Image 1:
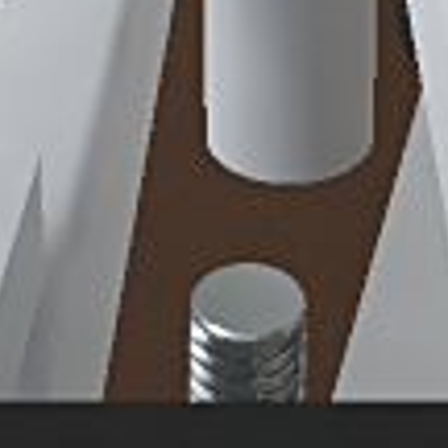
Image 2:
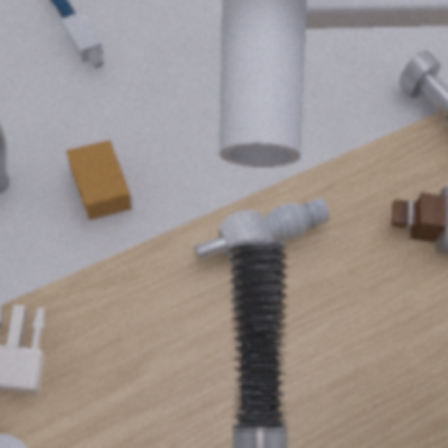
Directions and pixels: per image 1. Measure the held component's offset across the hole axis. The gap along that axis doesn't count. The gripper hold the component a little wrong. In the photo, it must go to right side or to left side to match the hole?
Right side
